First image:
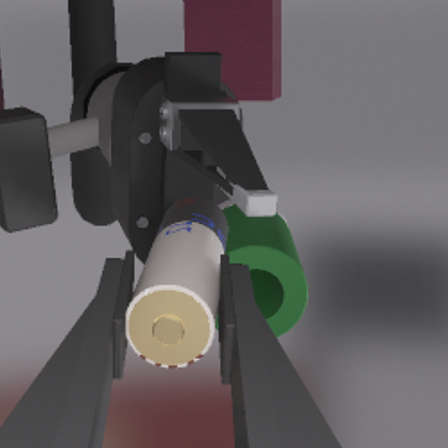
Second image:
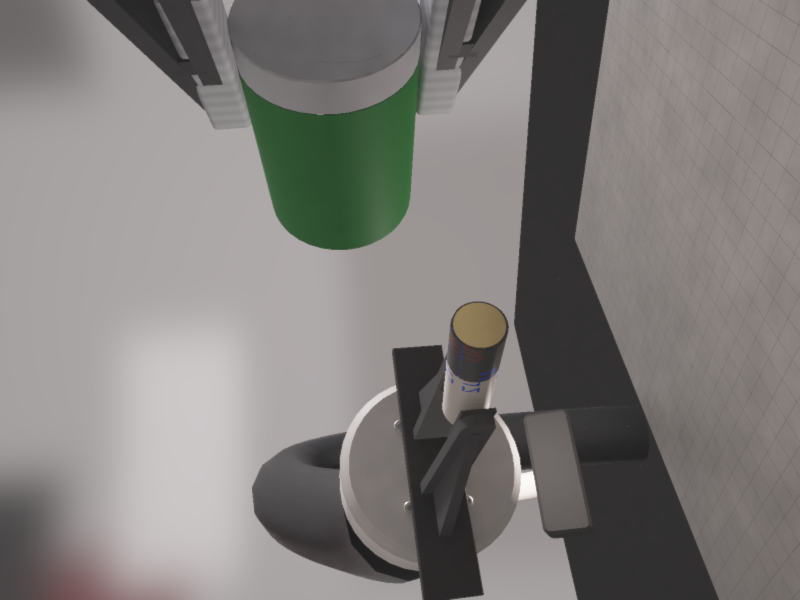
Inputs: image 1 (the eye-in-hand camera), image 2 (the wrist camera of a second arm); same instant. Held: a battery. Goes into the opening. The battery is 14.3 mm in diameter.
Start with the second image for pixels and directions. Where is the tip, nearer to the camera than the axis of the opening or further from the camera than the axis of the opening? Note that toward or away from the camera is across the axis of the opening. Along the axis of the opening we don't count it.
Nearer

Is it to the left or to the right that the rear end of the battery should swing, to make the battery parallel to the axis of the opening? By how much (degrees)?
Left, 3°

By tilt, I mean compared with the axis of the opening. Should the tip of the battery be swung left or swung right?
It should be swung right.

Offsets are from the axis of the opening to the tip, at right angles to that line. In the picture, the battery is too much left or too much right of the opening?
Too much right

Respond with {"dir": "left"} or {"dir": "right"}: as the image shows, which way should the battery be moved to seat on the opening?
{"dir": "left"}

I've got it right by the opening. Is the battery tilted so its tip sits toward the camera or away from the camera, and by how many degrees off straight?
Tip away from the camera, 4°
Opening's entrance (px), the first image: (254, 295)
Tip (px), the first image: (195, 228)
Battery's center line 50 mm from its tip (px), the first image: (168, 328)
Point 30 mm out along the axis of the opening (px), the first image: (264, 351)
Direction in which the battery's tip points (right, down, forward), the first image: [0.10, -0.30, 0.95]
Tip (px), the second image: (479, 324)
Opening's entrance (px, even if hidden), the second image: (341, 193)
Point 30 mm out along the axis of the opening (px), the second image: (348, 270)
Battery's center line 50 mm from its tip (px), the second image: (465, 407)
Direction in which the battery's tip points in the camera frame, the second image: [-0.03, -0.56, -0.83]
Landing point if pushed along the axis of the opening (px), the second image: (502, 251)
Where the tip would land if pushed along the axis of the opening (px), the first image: (194, 183)

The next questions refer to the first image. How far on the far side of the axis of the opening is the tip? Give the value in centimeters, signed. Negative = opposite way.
-3.30

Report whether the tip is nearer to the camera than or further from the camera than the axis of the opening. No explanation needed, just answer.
Nearer

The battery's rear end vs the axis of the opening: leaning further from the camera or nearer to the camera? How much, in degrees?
Nearer, 3°

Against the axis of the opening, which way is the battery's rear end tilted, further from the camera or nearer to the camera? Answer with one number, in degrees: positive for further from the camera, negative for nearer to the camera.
-3

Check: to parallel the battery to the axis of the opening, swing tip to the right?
No
